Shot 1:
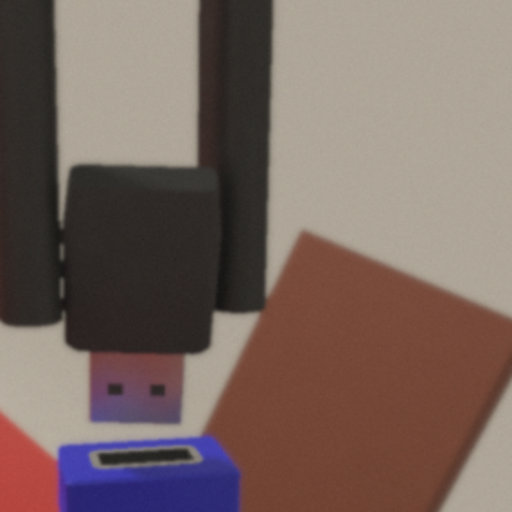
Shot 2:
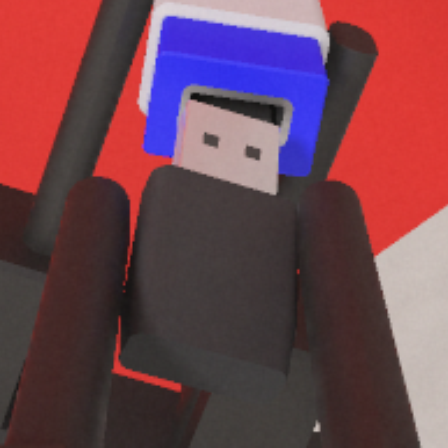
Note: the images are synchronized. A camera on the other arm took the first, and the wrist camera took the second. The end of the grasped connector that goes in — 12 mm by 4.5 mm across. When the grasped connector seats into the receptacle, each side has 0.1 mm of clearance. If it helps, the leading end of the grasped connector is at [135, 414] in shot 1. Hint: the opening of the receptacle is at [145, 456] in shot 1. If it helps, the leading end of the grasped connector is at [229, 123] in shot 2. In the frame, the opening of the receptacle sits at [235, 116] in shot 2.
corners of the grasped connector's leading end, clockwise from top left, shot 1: [91, 402], [180, 405], [181, 426], [89, 423]
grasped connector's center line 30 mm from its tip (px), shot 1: [141, 204]
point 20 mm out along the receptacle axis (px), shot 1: [145, 307]
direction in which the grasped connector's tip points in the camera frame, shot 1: [-0.02, 0.83, 0.55]
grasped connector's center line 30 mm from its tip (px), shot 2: [206, 339]
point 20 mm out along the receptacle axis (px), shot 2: [238, 194]
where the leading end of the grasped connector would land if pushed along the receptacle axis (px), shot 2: [229, 104]
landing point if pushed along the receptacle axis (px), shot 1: [135, 453]
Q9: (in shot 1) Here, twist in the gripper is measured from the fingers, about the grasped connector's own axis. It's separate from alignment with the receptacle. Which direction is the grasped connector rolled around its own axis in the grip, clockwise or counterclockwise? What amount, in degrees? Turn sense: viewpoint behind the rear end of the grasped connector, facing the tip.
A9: clockwise, 18 deg
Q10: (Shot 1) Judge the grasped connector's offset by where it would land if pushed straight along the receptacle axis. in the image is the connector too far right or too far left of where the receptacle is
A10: too far left
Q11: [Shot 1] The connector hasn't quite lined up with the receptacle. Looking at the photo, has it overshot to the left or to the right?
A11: It has overshot to the left.
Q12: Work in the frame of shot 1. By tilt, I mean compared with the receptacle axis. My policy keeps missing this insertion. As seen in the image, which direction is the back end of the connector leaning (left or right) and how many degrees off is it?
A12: Right, 2 degrees
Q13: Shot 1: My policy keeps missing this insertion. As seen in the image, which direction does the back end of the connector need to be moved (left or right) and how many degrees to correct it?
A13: Left, 2 degrees
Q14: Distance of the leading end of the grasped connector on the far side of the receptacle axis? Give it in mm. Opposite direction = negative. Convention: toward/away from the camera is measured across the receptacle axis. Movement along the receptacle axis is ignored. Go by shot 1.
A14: +1.3
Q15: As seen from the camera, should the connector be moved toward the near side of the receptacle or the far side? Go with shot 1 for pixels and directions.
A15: near
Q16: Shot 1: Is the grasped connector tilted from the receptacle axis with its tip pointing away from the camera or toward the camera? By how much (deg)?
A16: away, 21 deg
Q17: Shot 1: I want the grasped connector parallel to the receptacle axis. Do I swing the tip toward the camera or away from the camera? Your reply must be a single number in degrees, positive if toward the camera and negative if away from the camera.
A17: +21
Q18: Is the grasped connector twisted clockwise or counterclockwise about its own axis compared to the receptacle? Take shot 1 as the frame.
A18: clockwise
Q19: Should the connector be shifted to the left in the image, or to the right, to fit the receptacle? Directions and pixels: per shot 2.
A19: It should be shifted to the right.
